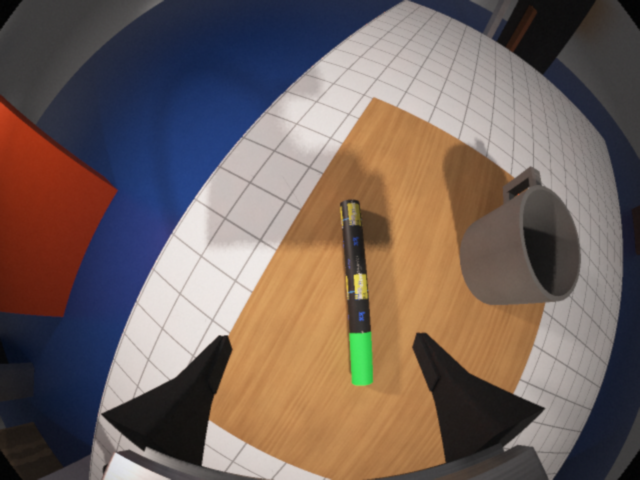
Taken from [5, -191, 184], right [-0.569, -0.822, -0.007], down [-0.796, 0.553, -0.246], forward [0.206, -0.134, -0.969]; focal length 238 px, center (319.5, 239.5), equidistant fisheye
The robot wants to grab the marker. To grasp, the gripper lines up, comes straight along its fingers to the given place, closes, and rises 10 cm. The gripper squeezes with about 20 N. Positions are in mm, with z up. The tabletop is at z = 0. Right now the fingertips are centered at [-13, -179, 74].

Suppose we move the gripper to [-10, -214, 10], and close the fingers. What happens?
It's held firmly, and lifts cleanly.

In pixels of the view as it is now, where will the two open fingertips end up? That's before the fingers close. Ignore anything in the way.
[298, 298] and [414, 294]

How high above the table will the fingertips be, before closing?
10 mm

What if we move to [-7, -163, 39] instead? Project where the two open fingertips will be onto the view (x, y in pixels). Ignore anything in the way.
[226, 336] and [367, 339]

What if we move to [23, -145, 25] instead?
[195, 310] and [315, 315]

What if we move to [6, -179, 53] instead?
[225, 307] and [381, 307]

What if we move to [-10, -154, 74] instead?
[192, 358] and [369, 367]

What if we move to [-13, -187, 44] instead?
[258, 327] and [405, 323]

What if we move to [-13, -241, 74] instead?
[336, 272] and [490, 264]

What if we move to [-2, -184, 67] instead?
[229, 316] and [404, 315]

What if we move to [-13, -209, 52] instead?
[287, 308] and [437, 301]
